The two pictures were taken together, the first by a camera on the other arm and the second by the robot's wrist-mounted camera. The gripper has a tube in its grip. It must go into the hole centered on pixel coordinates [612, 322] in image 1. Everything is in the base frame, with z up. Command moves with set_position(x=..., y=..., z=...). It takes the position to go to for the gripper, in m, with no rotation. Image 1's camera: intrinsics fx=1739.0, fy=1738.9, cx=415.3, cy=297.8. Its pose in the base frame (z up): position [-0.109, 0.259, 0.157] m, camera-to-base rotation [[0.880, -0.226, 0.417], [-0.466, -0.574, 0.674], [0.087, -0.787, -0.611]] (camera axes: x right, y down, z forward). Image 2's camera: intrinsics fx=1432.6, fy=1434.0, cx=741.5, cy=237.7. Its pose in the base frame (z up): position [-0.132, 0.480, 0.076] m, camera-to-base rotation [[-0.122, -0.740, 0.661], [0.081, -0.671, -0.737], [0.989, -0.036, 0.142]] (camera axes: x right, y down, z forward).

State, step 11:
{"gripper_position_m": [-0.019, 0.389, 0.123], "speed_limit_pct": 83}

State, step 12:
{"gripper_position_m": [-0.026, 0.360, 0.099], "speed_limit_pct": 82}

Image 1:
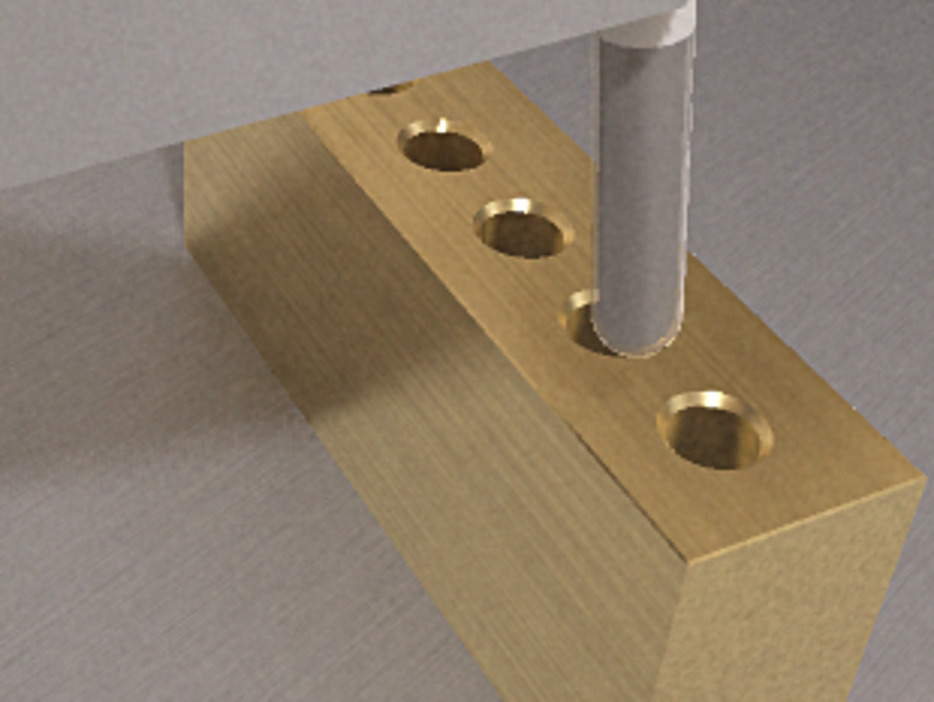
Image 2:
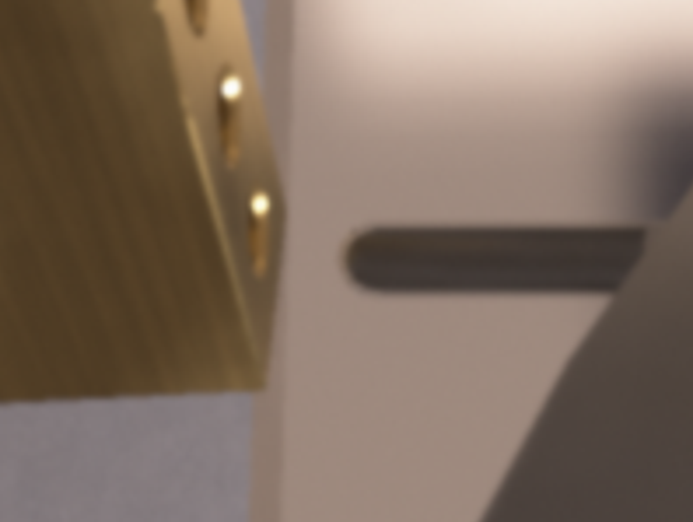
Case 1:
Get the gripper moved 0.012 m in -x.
set_position(x=-0.038, y=0.360, z=0.099)
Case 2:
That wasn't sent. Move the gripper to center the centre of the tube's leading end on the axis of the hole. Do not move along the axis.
set_position(x=-0.017, y=0.374, z=0.099)
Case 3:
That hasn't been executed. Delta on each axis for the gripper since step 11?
[-0.007, -0.029, -0.024]
